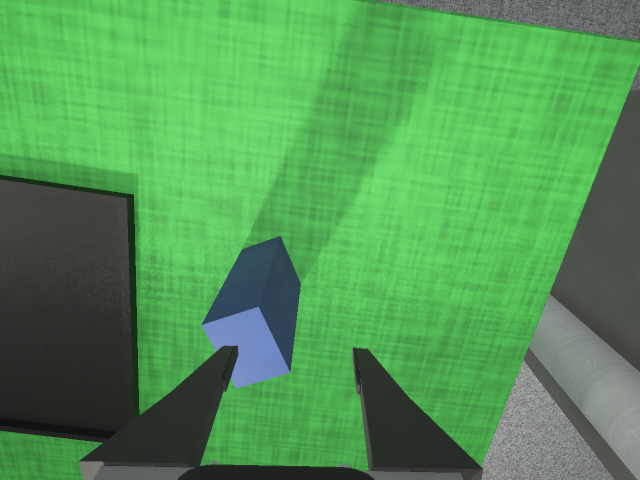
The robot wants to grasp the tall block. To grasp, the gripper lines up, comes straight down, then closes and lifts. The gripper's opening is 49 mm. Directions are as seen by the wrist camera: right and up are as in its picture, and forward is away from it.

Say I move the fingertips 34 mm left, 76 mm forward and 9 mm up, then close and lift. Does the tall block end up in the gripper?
Yes.

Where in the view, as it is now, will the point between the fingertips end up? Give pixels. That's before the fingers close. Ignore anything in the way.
[249, 300]

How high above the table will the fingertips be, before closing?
80 mm
